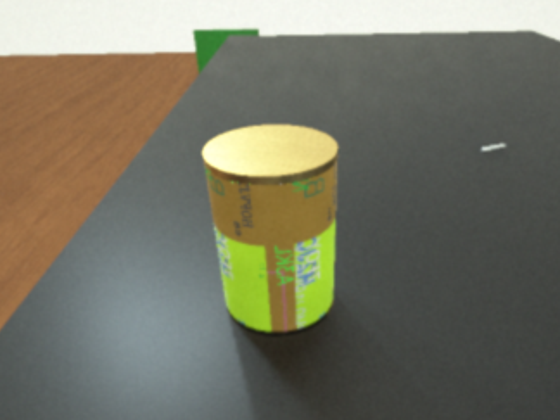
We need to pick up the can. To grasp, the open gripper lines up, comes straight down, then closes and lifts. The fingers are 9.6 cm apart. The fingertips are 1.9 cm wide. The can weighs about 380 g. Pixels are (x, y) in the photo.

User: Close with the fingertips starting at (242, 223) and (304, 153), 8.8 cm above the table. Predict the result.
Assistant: It's held firmly, and lifts cleanly.
